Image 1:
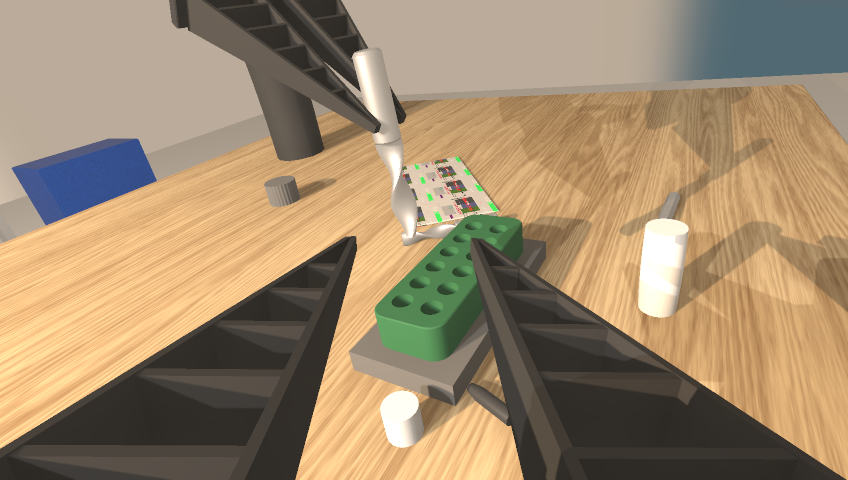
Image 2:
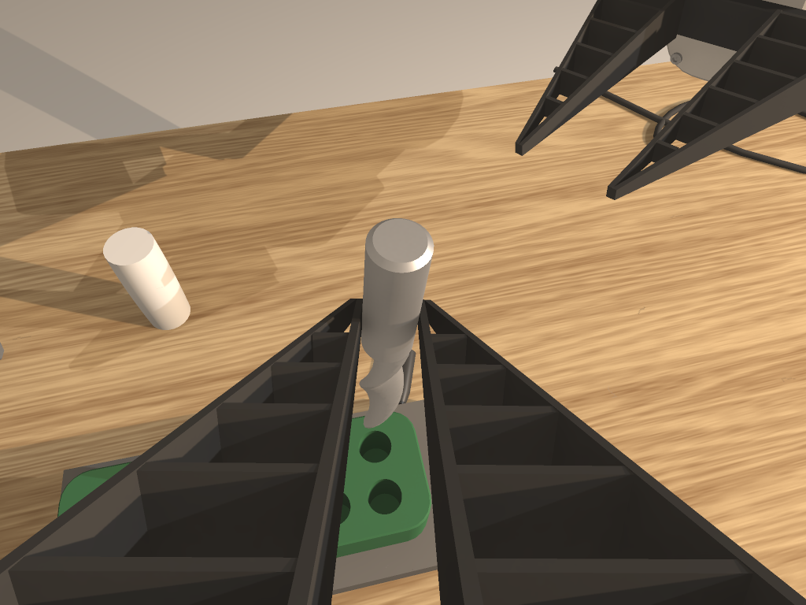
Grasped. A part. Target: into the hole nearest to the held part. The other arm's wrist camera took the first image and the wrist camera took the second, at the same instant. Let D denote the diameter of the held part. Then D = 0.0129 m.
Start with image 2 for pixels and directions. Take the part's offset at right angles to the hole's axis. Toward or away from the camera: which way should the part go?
Away from the camera
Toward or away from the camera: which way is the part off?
Toward the camera
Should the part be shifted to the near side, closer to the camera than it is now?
No
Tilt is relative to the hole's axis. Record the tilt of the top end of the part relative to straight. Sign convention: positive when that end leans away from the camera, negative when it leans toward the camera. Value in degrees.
-2°
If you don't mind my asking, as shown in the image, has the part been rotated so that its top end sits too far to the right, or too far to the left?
Its top end sits 3° too far to the right.
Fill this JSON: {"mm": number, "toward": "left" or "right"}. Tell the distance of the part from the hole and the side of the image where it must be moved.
{"mm": 1.4, "toward": "left"}
